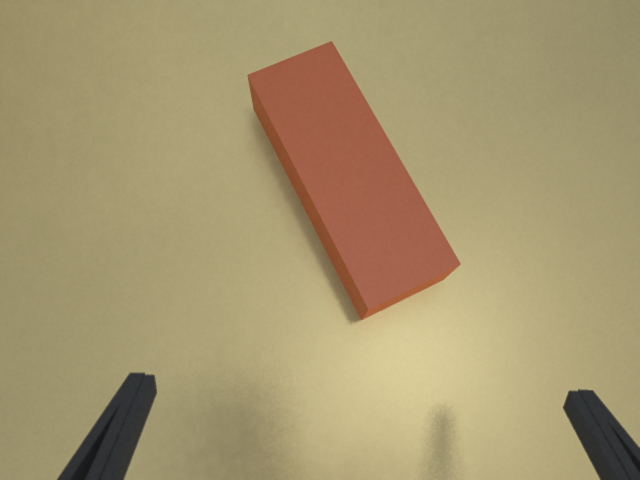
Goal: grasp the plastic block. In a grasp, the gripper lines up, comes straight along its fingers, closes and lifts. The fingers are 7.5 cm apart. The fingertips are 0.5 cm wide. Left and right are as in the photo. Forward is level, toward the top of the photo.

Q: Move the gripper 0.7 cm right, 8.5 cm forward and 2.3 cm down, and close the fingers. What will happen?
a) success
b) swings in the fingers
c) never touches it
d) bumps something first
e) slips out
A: c

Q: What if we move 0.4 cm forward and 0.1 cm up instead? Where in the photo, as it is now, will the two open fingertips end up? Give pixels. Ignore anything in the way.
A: [156, 361] and [565, 377]

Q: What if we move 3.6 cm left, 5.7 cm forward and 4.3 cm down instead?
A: [88, 182] and [347, 193]

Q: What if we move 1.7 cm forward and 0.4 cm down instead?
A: [169, 296] and [545, 311]
